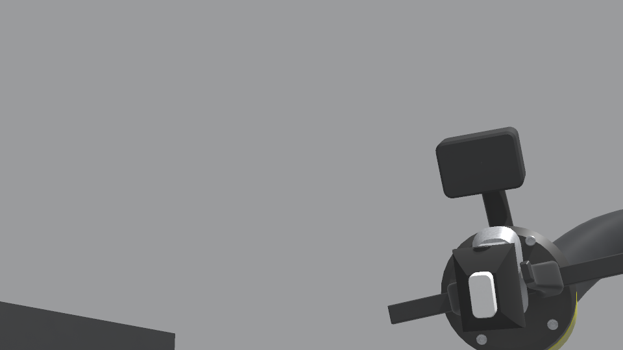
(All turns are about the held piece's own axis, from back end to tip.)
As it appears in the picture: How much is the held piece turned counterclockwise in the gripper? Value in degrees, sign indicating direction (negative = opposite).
-7

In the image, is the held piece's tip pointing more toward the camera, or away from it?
toward

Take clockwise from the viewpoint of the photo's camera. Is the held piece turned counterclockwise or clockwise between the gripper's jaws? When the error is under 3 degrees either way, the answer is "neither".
clockwise
